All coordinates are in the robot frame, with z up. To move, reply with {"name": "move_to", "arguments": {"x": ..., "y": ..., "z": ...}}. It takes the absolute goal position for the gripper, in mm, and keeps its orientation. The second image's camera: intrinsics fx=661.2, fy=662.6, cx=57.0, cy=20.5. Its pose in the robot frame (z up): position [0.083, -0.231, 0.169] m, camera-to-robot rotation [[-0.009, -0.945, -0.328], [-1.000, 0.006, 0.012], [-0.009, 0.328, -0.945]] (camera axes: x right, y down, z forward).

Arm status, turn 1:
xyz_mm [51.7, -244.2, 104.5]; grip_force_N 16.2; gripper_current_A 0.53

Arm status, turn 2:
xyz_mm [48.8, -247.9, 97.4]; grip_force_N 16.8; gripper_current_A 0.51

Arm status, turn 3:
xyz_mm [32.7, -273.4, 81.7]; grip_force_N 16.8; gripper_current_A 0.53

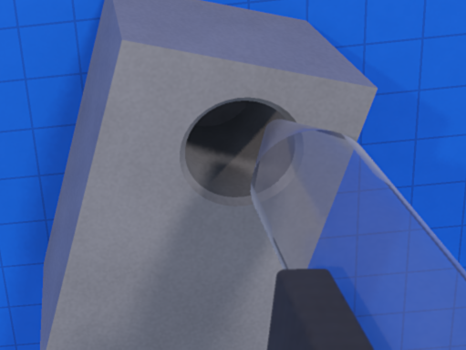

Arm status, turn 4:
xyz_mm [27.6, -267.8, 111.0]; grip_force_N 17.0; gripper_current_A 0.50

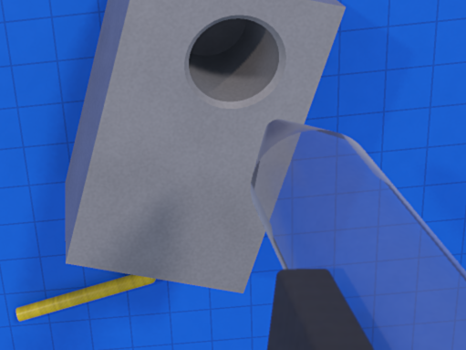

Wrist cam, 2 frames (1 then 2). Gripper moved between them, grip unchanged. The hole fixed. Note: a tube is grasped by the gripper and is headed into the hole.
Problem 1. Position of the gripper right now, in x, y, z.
[27.6, -267.8, 111.0]
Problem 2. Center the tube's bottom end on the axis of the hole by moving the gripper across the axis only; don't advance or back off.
{"name": "move_to", "arguments": {"x": 27.6, "y": -267.7, "z": 111.0}}
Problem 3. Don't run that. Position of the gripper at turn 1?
[51.7, -244.2, 104.5]
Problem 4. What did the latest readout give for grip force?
17.0 N
